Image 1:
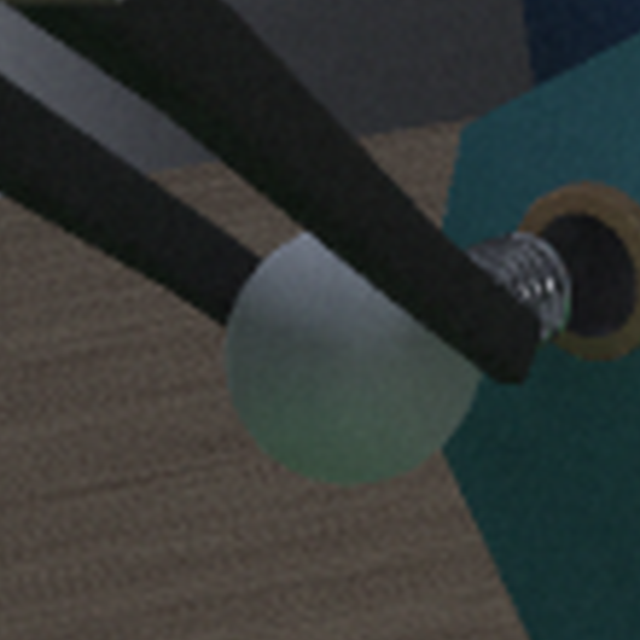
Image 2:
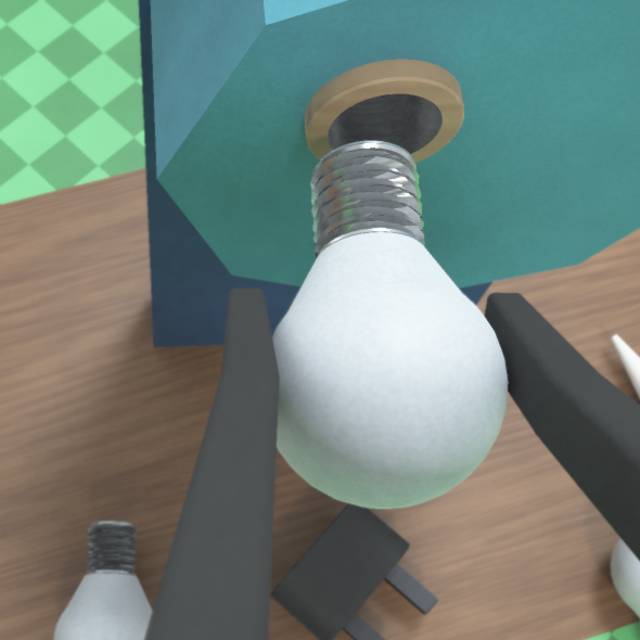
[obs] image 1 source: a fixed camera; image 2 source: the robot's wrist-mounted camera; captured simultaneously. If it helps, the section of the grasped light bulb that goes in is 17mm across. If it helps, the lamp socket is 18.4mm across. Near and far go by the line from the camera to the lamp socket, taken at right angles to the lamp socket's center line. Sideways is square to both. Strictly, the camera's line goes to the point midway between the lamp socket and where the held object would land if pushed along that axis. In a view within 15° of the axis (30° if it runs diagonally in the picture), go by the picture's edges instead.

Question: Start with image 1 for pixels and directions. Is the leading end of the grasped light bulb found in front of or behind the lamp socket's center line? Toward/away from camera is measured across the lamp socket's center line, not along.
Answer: Behind

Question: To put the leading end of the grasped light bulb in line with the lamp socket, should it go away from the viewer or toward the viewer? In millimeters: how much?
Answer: 3.9 mm toward

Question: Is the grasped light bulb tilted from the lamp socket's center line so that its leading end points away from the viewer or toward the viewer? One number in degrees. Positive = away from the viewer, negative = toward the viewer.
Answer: -1

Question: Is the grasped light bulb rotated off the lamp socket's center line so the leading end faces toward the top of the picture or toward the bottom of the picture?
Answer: Down
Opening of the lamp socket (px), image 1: [584, 275]
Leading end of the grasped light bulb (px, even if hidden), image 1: [528, 289]
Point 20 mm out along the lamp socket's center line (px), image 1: [503, 317]
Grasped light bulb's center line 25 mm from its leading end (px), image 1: [413, 330]
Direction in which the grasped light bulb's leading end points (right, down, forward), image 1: [0.56, -0.04, 0.83]
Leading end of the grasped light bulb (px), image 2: [363, 172]
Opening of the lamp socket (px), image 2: [384, 130]
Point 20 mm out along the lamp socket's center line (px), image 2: [399, 239]
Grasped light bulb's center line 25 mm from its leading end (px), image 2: [374, 310]
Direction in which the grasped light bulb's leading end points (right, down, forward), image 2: [0.00, -0.91, 0.41]
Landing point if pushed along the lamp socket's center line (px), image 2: [358, 130]
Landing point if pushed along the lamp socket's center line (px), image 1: [559, 273]

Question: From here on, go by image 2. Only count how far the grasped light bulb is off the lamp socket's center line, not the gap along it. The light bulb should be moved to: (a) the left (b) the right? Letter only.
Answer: b

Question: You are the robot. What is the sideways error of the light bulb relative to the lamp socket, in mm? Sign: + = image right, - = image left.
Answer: -4.1 mm
